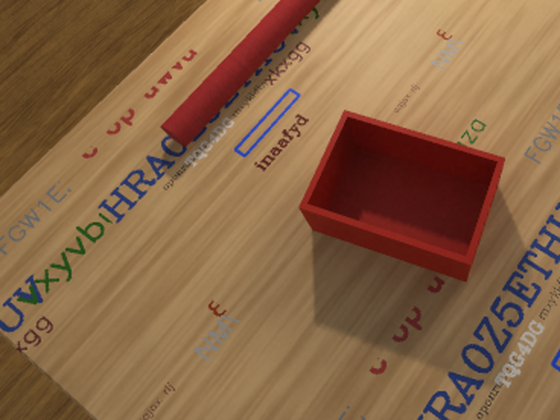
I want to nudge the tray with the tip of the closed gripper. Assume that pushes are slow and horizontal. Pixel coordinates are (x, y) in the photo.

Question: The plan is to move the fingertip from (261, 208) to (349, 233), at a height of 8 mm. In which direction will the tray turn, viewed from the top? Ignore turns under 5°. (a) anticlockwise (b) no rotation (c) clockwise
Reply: a
